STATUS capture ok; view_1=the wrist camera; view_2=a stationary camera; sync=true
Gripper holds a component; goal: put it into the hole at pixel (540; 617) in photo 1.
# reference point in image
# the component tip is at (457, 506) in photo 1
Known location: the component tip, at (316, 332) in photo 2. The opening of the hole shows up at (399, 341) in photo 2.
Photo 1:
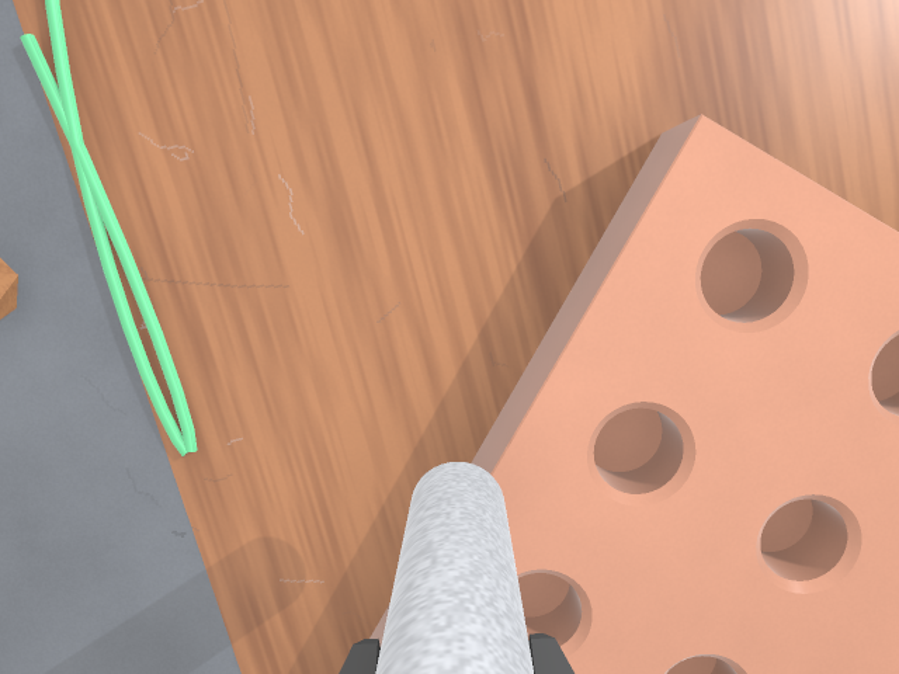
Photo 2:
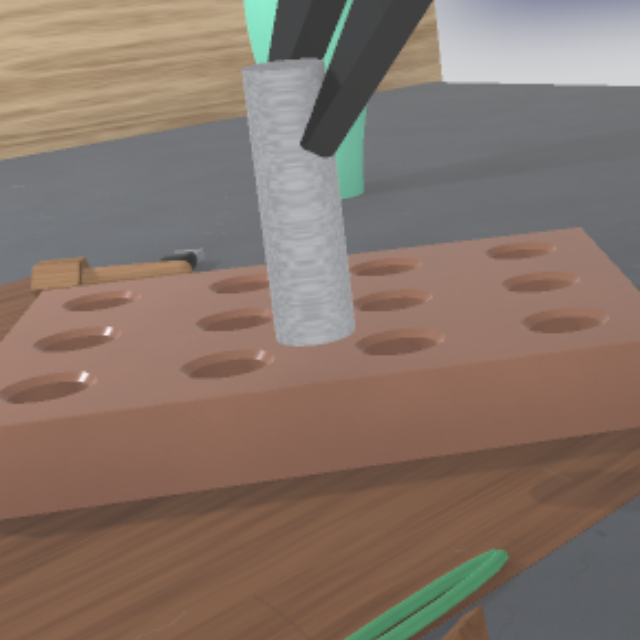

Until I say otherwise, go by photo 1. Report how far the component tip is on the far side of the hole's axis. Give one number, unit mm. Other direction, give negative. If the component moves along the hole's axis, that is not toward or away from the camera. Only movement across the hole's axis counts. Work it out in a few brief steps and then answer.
Photo 1: tip at (457, 506), hole at (540, 617)
Photo 2: tip at (316, 332), hole at (399, 341)
Let g be the gap along the axis, d the offset away from photo 1's camera, and s the offset to the right in photo 1
s ≈ -13.3 mm
In photo 1 it looks -23.2 mm out along the axis: 0.56 g + 0.82 d + 0.06 s = -23.2
In photo 2 it looks 4.5 mm out along the axis: 0.96 g + 0.18 d + 0.21 s = 4.5
Solving: g = 14.6 mm, d = -37.3 mm
Answer: -37.3
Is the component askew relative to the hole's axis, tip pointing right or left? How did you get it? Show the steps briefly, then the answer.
Tip at (457, 506)
30 mm back along its center line: (456, 586)
If it were straight, that would be at (462, 590)
The difference has a component of 5.2 px left
At about 6.51 px/mm, that's 5.2 / 6.51 = 0.8 mm
Its tail end leans asin(0.8 / 30) = 2° that way, so its tip points right
Answer: Right
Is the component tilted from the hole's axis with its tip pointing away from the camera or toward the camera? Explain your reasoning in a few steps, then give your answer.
If it were straight, the component would be seen about 24° from end-on
It's seen about 23° from end-on
Its tail end leans 24 - 23 = 1° toward the camera, so its tip points away from the camera
Answer: Away
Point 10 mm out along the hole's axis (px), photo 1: (547, 645)
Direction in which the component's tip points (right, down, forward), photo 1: [0.02, -0.13, 0.99]
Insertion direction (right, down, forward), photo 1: [-0.01, -0.16, 0.99]
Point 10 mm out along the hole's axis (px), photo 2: (396, 305)
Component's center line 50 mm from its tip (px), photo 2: (291, 130)
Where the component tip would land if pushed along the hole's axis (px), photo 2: (322, 390)
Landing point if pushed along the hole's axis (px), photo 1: (456, 479)
